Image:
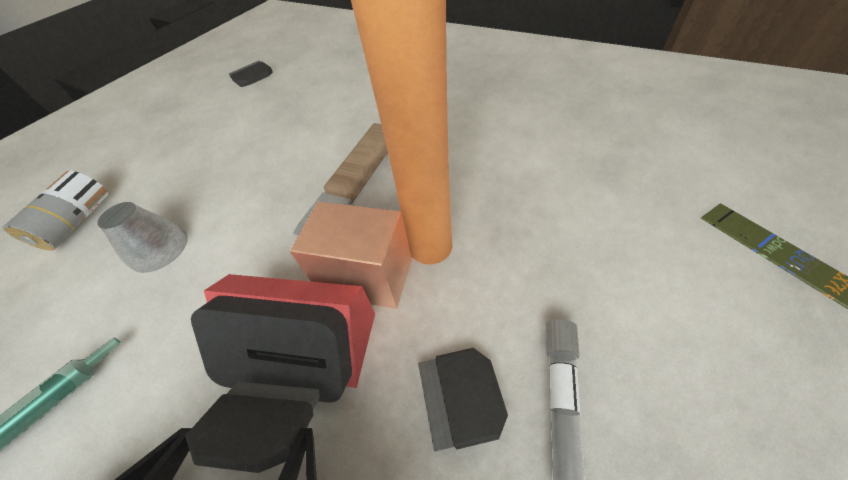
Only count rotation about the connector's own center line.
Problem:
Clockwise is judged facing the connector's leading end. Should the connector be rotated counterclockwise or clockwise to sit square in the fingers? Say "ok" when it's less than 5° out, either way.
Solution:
ok
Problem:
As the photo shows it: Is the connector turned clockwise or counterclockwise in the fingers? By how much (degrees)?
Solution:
0°
